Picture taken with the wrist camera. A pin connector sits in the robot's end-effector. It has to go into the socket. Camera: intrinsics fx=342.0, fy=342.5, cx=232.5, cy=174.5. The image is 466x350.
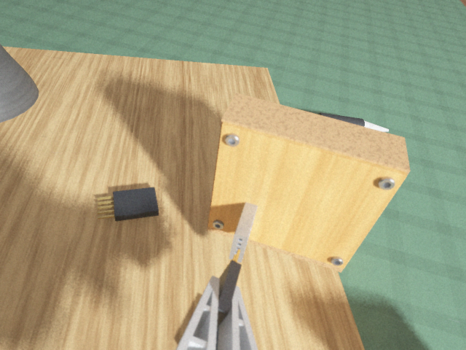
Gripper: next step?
Tilt the pin connector's tail end 11° away from the camera, pivoting on its tip. Twist it 15° counterclockwise, as seen from its tail end. Shift the pin connector 0.001 m right and 0.004 m away from the camera. Then guide it straight in.

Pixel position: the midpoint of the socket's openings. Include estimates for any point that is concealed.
(238, 248)

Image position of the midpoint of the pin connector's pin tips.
(232, 260)

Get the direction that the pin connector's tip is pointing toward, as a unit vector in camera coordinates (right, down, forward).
[0.22, -0.50, 0.84]

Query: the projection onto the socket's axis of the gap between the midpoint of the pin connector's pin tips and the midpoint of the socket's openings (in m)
0.009

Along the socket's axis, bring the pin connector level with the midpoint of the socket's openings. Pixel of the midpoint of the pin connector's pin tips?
(237, 243)
